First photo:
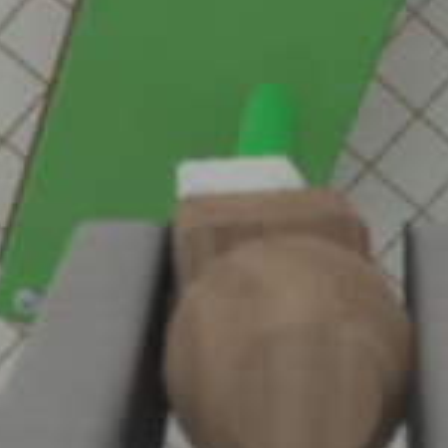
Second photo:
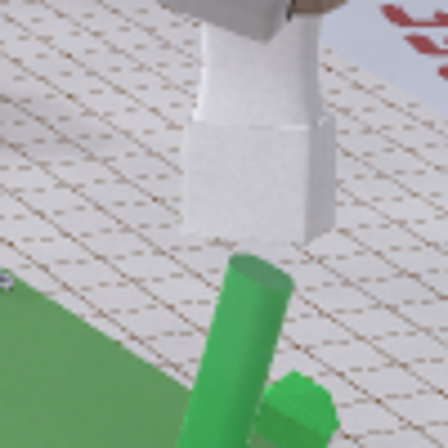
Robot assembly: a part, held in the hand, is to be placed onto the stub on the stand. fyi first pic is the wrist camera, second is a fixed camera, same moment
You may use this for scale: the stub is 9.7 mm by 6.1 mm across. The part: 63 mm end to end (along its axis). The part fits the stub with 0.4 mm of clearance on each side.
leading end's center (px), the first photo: (236, 228)
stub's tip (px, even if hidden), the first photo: (255, 212)
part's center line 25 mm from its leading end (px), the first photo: (257, 281)
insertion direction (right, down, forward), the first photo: [0.00, -0.45, 0.89]
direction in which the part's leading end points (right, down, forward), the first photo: [-0.17, -0.15, 0.97]
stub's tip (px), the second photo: (261, 271)
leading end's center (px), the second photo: (258, 231)
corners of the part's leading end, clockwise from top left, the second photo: (179, 237), (211, 216), (336, 225), (307, 246)
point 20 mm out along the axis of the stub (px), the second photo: (299, 136)
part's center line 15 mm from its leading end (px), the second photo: (259, 116)
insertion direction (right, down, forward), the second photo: [-0.25, 0.93, 0.26]
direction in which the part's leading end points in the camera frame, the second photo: [-0.01, 1.00, 0.02]
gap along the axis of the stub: 6.3 mm
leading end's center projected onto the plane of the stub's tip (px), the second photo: (246, 273)
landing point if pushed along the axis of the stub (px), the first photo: (239, 202)
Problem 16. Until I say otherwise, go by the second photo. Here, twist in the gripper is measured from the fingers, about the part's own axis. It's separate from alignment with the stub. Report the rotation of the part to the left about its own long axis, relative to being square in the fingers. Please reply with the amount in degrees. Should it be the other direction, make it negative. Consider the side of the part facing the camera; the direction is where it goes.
-1
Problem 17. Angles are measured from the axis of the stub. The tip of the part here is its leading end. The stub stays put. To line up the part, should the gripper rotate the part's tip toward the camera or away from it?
Rotate the tip 13° away from the camera.
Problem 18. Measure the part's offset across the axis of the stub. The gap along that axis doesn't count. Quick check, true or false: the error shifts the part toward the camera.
True
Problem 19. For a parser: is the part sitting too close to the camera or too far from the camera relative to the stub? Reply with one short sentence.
It is too close to the camera.
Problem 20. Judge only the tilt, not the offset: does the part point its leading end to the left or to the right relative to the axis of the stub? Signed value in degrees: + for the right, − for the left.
15
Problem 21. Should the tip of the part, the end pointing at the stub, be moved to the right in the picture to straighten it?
No
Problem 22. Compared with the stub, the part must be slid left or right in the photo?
Right
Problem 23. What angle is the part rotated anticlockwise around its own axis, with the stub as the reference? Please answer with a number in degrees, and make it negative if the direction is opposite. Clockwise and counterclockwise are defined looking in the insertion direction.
20
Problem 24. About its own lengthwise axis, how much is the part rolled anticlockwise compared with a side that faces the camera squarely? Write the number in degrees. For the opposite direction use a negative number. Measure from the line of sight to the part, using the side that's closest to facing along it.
-17
